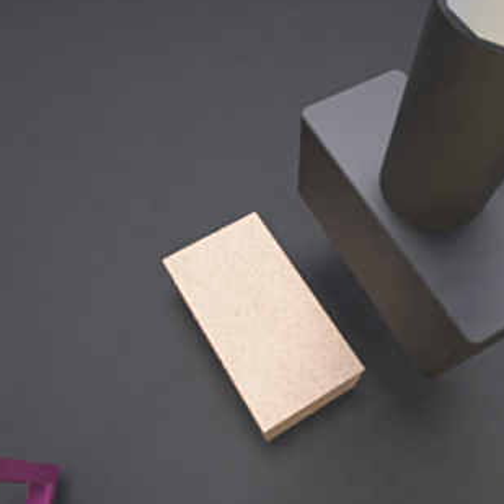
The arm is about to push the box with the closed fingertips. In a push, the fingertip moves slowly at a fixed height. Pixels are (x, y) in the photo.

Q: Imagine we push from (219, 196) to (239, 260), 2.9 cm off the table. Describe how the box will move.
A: It slides along with almost no turn.
